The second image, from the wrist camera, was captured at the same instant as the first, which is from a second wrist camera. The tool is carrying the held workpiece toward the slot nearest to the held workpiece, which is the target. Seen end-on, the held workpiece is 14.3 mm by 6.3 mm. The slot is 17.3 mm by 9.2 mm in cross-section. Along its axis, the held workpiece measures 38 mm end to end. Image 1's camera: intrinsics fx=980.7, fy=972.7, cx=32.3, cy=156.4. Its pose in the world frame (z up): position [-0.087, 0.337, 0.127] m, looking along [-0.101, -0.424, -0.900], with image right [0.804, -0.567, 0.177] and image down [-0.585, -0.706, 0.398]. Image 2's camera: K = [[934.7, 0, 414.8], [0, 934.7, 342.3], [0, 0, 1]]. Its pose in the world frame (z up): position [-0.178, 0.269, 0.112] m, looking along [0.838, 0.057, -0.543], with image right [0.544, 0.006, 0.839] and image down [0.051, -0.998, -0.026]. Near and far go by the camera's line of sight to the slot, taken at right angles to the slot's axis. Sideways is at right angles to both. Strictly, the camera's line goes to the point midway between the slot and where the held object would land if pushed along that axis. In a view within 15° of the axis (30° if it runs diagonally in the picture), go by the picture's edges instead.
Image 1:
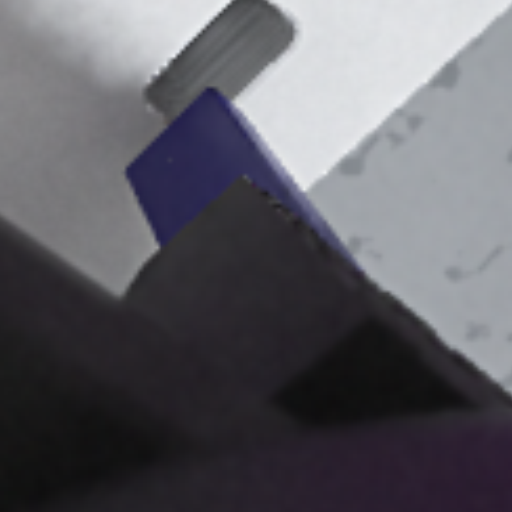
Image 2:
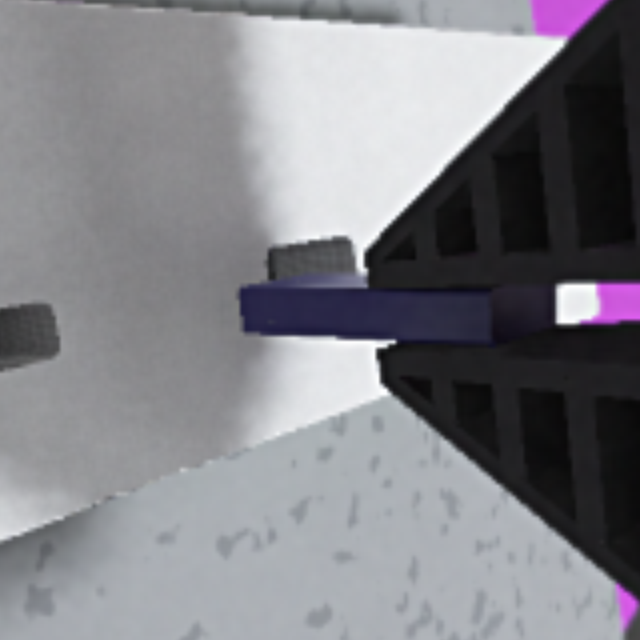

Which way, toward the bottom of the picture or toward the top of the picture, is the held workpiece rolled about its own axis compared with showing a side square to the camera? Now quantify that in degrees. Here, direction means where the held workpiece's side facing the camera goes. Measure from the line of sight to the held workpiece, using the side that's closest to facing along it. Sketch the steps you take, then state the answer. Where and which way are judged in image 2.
Across its tip, its midline runs from [277, 279] to [282, 325]
Square to the camera, that would run from [280, 279] to [279, 326]
So it's rolled about 10° toward the bottom of the picture
Final answer: 10 deg down

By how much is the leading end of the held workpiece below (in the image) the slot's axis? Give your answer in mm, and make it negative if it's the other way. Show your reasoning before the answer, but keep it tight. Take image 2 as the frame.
Tip at [279, 302], slot at [318, 272]
Gap along the axis ≈ 1.5 mm
Pushed straight in, it lands at [272, 303]
Its miss has a component of 27.6 px toward the bottom of the picture
Scale that way ≈ 7.26 px/mm
Offset = 27.6 / 7.26 = 3.8 mm
Final answer: 3.8

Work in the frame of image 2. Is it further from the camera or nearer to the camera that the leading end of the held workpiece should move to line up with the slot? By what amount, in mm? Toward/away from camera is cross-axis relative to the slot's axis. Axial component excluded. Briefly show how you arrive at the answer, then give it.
Image 2: tip at [279, 302], slot at [318, 272]
Image 1: tip at [183, 142], slot at [221, 66]
Let g be the gap along the axis, d the offset away from image 2's camera, and s the offset downward in image 2
s ≈ 3.8 mm
In image 2 it looks -5.4 mm out along the axis: 0.7 g + 0.72 d - 0.01 s = -5.4
In image 1 it looks -8.3 mm across the axis (right is positive): 0.99 d + 0.14 s = -8.3
Solving: g = 1.5 mm, d = -8.9 mm
Final answer: 8.9 mm further

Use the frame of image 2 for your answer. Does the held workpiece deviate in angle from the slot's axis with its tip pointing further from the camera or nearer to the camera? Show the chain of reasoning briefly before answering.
If it were straight, the held workpiece would be seen about 42° from end-on
It's seen about 44° from end-on
Its tail end leans 44 - 42 = 2° further from the camera, so its tip points nearer to the camera
Final answer: Nearer

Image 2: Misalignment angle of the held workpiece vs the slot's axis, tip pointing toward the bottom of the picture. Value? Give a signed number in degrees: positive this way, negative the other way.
-3

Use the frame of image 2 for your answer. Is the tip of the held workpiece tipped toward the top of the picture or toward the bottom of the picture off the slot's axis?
Up

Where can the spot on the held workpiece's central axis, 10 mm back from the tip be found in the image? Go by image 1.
[210, 187]

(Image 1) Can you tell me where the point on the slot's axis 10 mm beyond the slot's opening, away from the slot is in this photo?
[247, 105]

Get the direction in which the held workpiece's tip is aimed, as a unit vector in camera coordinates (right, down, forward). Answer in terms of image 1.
[-0.16, -0.49, 0.86]

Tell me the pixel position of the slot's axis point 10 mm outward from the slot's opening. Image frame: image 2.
[369, 269]

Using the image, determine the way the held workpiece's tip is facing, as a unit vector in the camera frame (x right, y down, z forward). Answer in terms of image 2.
[-0.79, -0.04, 0.61]

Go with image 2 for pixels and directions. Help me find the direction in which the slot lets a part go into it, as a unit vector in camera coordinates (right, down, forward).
[-0.77, 0.00, 0.64]

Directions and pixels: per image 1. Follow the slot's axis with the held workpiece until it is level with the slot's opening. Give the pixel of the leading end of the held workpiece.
[180, 136]
